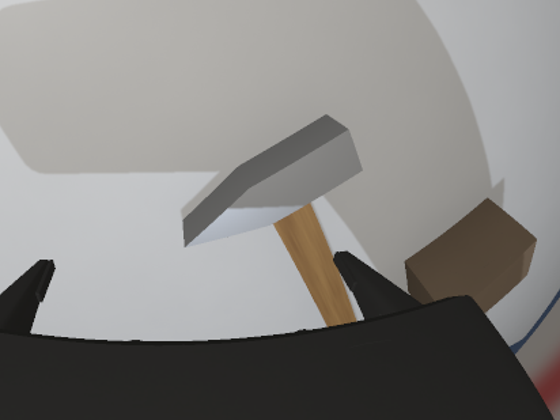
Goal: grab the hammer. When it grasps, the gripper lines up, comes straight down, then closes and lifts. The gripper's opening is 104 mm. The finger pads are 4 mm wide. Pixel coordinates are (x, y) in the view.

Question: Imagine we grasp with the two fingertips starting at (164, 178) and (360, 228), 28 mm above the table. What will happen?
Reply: The fingers miss it, and close on air.
